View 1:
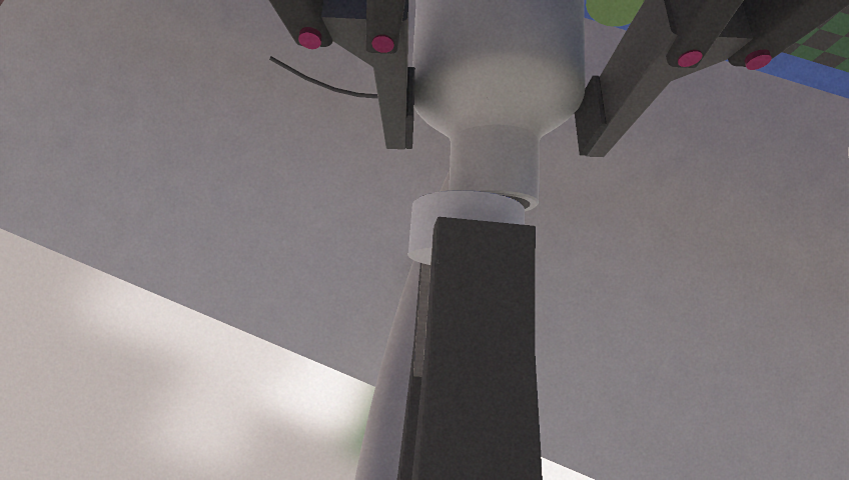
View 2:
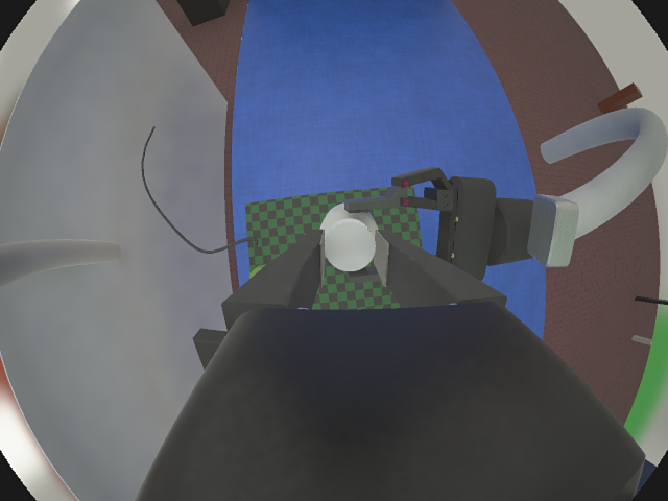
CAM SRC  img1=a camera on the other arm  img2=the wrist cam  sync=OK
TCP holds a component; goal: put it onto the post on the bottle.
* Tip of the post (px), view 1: (492, 204)
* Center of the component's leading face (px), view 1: (467, 208)
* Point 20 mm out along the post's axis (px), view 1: (491, 271)
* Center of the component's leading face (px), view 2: (348, 241)
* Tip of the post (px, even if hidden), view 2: (349, 250)
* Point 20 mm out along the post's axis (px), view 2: (349, 260)
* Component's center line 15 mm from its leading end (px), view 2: (350, 247)
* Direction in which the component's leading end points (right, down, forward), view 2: [0.00, -0.28, 0.96]
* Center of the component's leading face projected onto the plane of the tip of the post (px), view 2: (348, 241)
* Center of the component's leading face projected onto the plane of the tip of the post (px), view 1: (468, 203)
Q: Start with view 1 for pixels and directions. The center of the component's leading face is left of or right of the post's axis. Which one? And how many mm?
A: Left, 7.4 mm
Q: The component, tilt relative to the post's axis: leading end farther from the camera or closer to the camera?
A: Farther
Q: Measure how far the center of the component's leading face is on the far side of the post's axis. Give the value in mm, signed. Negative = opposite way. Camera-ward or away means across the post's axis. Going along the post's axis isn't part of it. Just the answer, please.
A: -0.9
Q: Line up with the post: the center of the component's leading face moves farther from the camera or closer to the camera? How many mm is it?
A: Farther, 0.9 mm
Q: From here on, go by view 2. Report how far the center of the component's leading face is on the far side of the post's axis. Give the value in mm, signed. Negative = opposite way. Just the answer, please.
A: -7.4
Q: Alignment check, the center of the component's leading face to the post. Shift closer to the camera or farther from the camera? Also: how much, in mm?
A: Farther, 7.4 mm
